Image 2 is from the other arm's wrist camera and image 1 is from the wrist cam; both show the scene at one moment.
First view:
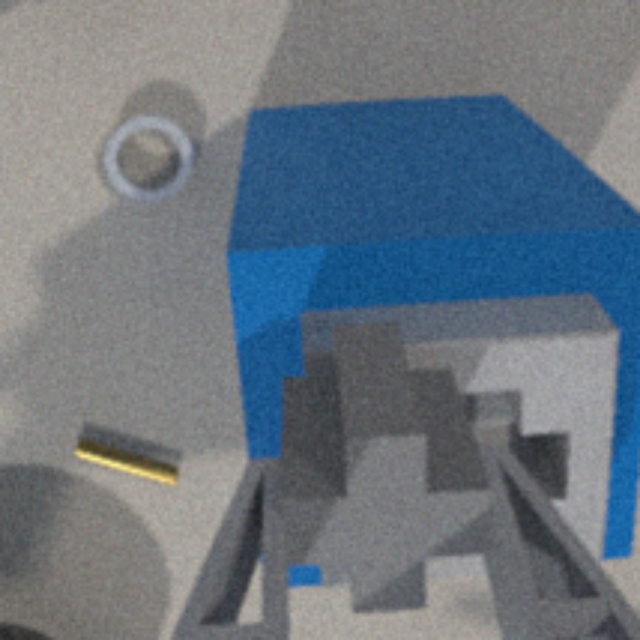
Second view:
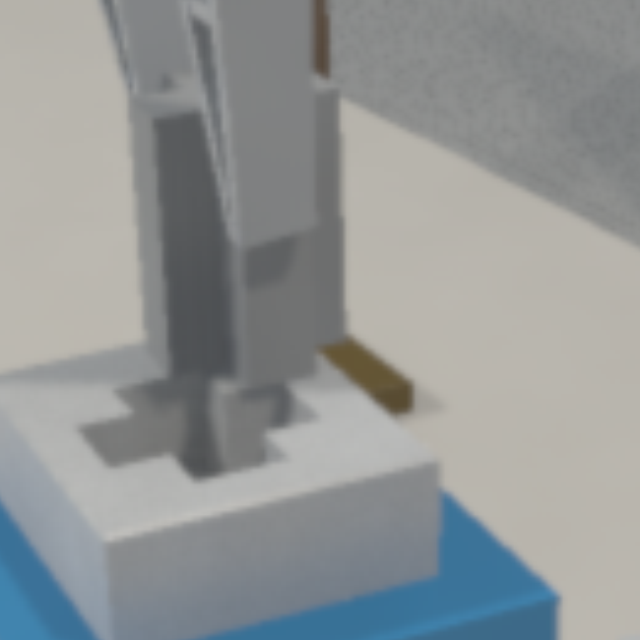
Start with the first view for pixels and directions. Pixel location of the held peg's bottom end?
(368, 401)

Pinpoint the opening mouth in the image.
(482, 472)

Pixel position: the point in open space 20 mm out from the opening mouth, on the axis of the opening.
(507, 549)

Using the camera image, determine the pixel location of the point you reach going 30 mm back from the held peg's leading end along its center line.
(385, 516)

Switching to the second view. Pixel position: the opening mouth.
(197, 423)

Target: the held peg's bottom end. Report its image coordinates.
(246, 346)

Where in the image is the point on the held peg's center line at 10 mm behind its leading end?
(242, 270)

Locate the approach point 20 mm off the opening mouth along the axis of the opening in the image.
(188, 262)

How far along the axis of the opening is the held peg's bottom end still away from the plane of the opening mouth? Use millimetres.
0.2 mm

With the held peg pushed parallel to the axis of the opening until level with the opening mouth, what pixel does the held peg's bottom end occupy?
(246, 347)

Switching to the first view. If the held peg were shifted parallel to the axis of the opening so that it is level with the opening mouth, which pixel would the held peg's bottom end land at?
(367, 400)

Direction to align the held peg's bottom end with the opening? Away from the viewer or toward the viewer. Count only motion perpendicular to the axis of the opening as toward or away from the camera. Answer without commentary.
Away

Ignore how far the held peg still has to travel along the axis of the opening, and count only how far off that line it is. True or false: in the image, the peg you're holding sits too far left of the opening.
True

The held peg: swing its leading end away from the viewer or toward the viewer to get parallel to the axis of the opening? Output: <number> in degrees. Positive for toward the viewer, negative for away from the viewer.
0
